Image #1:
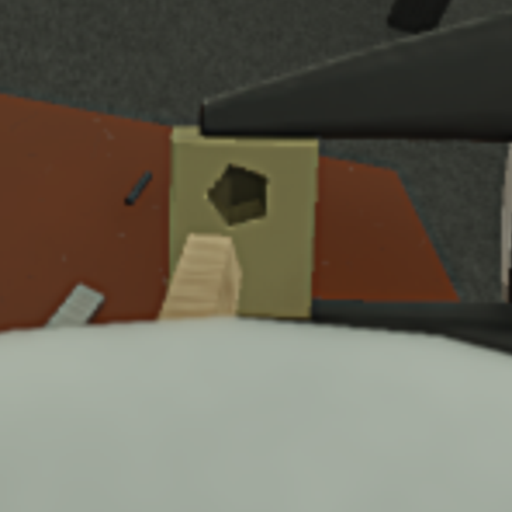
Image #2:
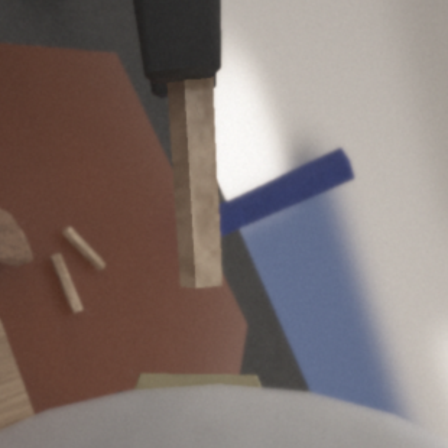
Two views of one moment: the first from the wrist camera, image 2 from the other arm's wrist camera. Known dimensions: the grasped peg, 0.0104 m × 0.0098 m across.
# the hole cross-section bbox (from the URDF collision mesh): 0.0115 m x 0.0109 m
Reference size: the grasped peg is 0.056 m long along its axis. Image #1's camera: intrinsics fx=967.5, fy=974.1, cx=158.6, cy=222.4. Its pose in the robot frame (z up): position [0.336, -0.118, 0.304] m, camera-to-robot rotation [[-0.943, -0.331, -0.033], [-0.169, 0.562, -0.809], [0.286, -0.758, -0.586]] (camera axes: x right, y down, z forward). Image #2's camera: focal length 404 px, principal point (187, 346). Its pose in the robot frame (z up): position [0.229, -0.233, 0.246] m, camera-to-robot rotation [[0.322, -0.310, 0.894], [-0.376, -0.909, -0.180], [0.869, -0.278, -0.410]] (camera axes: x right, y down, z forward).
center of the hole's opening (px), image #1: (239, 196)
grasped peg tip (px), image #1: (209, 262)
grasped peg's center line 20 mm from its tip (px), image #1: (196, 308)
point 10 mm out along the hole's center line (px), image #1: (242, 207)
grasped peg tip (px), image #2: (203, 285)
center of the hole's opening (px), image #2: (224, 393)
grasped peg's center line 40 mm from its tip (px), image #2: (193, 99)
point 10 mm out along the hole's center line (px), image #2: (226, 355)
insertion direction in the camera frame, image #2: [-0.01, 0.94, 0.33]
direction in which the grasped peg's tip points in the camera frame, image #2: [0.06, 0.97, 0.24]
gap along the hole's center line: 25.8 mm
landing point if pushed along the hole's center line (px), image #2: (200, 383)
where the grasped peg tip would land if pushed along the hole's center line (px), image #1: (207, 227)
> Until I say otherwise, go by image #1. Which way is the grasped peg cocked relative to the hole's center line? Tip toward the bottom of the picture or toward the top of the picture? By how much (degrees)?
up, 4.0 degrees
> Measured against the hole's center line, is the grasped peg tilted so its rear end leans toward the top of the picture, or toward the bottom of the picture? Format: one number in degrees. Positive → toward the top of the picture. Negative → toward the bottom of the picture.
-4.0
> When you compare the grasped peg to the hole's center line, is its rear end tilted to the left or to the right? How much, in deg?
left, 5.5 degrees
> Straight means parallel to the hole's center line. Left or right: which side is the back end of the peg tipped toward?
Left
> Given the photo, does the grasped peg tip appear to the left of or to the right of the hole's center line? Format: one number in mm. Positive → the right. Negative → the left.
-5.8
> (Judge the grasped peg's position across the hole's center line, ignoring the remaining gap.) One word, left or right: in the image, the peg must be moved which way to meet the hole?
right
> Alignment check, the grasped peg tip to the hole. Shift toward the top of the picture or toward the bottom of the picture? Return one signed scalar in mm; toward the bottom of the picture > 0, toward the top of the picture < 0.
-5.7
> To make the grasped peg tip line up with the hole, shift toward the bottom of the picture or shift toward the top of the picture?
up
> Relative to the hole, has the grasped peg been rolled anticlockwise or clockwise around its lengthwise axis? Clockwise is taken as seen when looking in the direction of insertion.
anticlockwise
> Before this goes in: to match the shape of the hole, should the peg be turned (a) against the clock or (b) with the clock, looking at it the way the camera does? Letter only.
b
